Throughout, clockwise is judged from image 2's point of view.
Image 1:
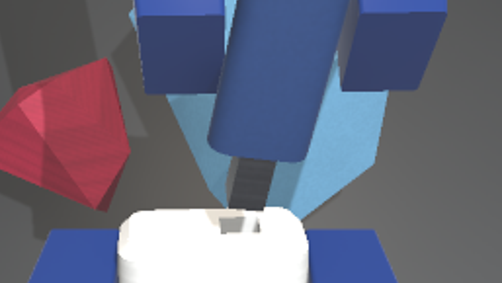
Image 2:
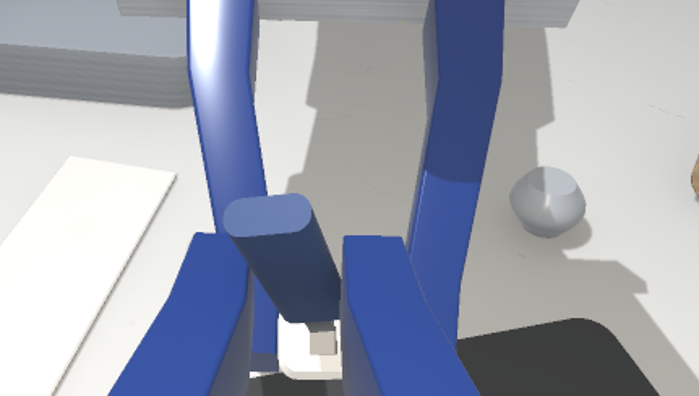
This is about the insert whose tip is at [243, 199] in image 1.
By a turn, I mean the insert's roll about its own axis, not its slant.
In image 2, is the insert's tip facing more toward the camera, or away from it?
away

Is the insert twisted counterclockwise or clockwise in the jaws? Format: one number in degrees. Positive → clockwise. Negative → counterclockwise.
-2

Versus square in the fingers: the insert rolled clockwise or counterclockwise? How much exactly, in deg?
counterclockwise, 2°
